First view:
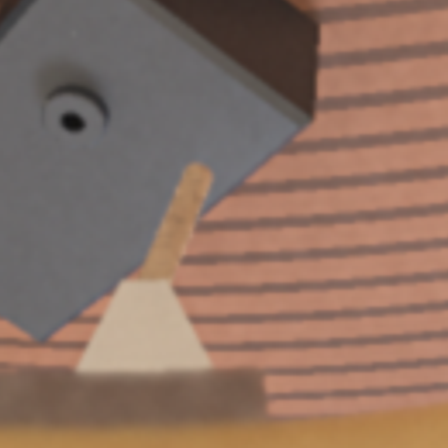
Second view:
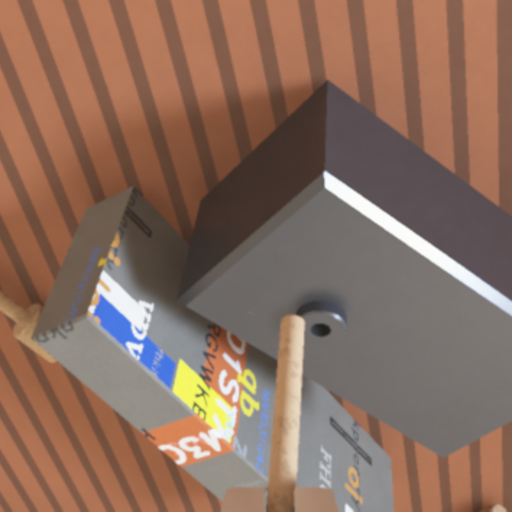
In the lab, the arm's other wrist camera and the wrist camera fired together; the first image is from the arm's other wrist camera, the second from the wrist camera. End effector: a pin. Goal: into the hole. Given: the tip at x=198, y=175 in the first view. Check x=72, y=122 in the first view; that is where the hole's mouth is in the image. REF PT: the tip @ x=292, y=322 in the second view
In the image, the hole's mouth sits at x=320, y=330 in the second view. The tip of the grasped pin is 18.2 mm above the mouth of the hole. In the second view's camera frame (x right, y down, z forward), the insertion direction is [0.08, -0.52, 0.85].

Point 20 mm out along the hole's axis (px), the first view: x=40, y=193
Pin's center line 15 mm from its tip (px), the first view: x=172, y=238
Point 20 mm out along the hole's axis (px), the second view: x=318, y=413
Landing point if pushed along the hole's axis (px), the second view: x=297, y=248
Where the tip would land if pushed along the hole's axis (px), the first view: x=214, y=108
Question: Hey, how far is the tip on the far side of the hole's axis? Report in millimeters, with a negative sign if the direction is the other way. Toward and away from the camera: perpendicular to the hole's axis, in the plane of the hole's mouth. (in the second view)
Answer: -25
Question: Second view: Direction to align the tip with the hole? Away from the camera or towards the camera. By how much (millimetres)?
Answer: 25 mm away
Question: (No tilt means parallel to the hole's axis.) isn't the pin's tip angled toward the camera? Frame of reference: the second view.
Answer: yes
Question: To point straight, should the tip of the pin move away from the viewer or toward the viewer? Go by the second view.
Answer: away
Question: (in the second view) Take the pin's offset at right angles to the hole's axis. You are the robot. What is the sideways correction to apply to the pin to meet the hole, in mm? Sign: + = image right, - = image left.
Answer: +6 mm
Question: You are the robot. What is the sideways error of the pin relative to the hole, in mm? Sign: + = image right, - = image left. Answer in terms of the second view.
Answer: -6 mm
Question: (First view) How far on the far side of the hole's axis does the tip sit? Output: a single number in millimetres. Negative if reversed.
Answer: -12
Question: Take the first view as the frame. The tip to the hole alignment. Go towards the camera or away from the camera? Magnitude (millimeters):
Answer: 12 mm away
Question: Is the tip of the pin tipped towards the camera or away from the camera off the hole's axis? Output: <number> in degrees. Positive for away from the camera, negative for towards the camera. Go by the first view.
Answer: -2
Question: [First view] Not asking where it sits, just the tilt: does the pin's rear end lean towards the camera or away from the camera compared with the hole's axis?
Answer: Away
